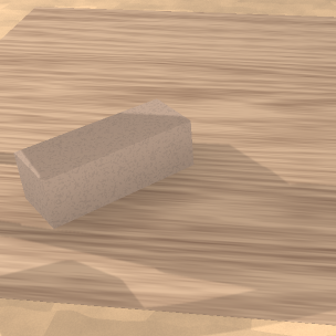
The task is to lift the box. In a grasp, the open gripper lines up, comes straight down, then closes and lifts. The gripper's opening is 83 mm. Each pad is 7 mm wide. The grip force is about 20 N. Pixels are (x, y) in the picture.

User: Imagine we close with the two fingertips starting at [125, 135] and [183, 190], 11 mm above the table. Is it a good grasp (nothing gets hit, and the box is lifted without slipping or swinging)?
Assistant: Yes
